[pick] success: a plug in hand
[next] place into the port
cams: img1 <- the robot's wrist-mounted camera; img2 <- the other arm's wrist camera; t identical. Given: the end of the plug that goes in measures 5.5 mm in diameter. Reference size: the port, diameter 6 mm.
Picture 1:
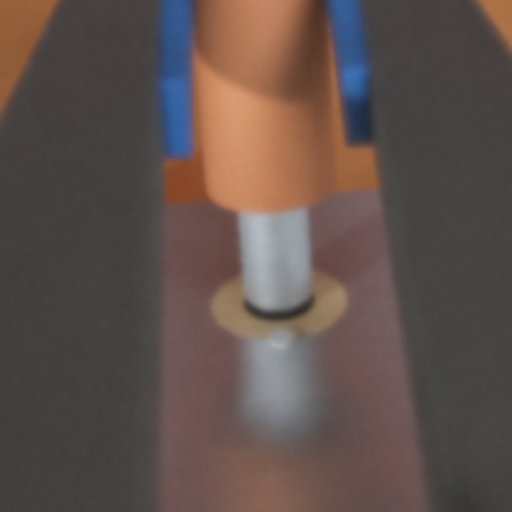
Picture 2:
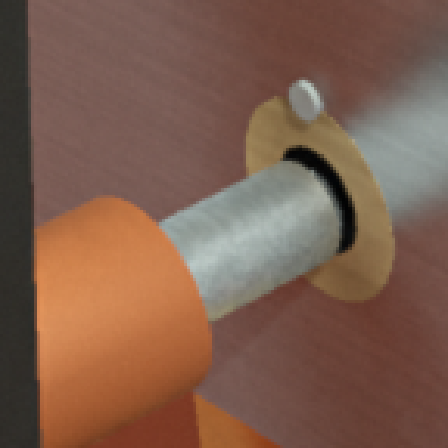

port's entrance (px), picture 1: (279, 302)
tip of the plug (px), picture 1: (279, 299)
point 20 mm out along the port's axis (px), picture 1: (264, 83)
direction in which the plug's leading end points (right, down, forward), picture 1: [0.07, 0.90, 0.44]
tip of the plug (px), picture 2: (316, 204)
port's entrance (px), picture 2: (318, 200)
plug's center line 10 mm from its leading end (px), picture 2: (159, 286)
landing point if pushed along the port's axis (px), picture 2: (318, 203)
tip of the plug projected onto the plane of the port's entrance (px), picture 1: (279, 301)
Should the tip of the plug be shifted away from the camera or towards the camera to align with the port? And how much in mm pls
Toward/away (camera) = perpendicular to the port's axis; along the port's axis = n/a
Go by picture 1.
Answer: 0.2 mm towards
